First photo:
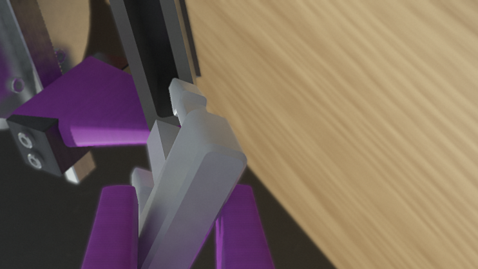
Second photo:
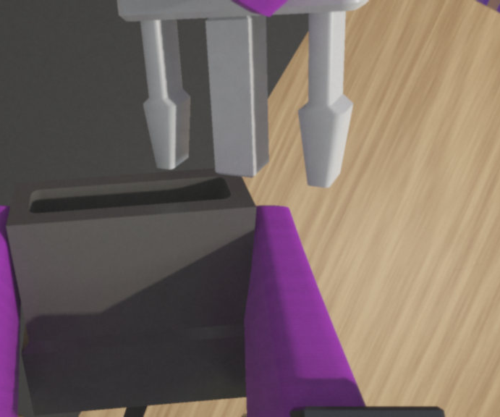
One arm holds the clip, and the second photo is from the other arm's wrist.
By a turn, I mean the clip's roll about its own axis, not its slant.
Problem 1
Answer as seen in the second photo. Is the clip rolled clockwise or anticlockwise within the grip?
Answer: Clockwise
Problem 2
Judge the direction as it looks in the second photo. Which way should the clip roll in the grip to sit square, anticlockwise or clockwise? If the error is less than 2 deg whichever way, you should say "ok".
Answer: Anticlockwise
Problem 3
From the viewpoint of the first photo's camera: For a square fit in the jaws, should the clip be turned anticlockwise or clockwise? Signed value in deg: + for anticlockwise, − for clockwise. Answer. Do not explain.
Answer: 23
